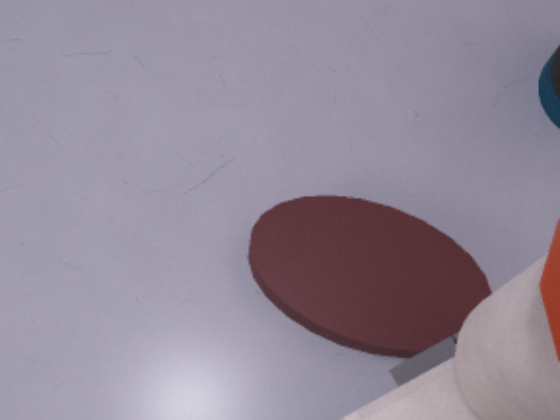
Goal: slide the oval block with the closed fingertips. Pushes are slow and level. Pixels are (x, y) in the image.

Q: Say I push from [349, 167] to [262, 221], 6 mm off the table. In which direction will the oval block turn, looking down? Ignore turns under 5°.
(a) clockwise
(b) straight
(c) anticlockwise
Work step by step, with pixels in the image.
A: In the image, it goes mostly left.
The center of mass is at [366, 276].
The push's line passes above the center of mass.
Pushing left, above the center of mass, turns it counterclockwise.
Answer: c
